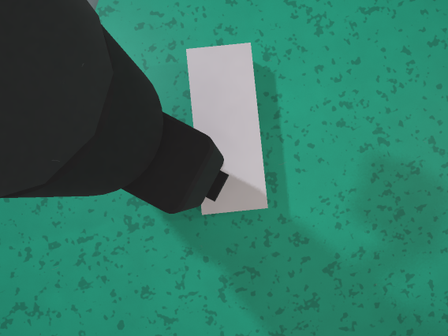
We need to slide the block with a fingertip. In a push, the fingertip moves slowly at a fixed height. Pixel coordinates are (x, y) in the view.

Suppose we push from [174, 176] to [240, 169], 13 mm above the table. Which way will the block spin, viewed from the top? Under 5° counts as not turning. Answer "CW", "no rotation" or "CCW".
CCW
